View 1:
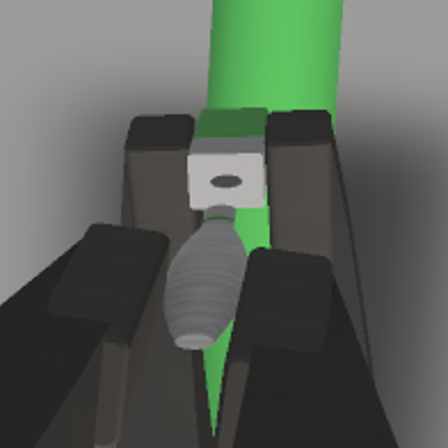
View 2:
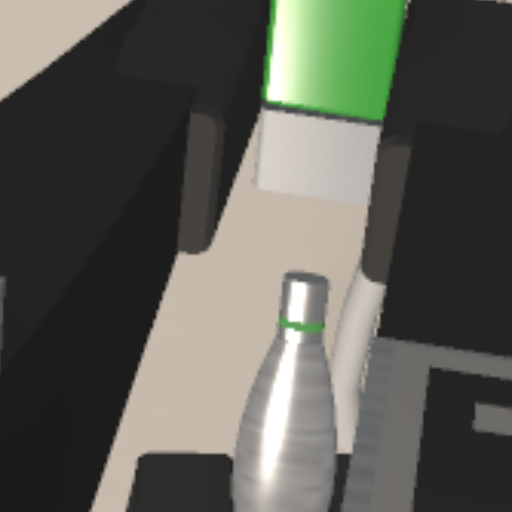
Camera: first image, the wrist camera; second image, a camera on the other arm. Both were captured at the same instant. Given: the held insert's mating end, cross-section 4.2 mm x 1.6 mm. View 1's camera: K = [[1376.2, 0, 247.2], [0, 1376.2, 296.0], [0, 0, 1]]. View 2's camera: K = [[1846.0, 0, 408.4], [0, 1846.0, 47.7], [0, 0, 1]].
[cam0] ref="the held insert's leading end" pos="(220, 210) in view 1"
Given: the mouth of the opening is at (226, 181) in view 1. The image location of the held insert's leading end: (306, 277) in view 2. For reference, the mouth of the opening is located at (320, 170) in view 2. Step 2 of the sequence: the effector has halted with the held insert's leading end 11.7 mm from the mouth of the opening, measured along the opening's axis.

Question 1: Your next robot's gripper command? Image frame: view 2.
It's lined up and straight, so slide it straight in.
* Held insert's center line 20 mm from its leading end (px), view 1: (209, 266)
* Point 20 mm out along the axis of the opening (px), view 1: (216, 232)
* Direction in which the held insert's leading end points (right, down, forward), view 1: [0.05, -0.40, 0.92]
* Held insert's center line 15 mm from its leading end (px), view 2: (291, 403)
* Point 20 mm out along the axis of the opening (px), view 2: (298, 349)
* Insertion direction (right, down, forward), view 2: [0.12, -0.85, -0.51]
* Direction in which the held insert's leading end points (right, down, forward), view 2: [0.12, -0.85, -0.51]
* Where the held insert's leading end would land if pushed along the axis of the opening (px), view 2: (319, 170)
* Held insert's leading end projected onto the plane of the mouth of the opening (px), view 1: (226, 181)
